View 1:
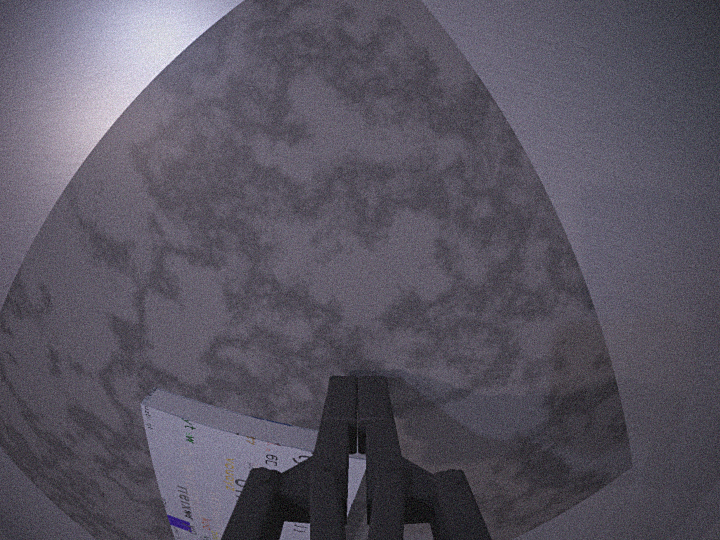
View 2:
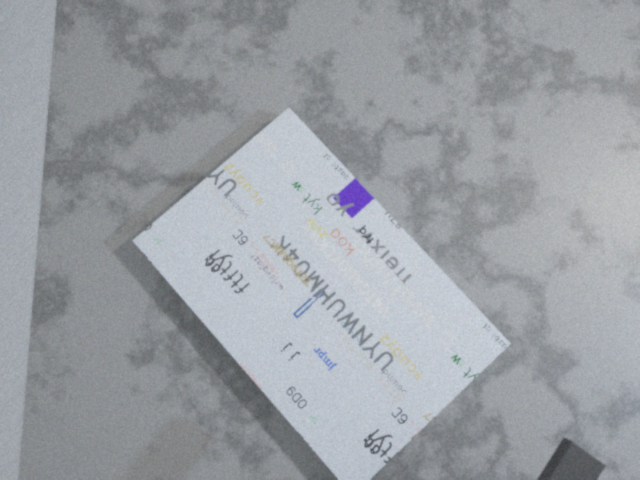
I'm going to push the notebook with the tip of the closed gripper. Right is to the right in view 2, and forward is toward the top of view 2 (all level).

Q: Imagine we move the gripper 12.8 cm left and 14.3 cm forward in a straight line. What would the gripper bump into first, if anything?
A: The notebook
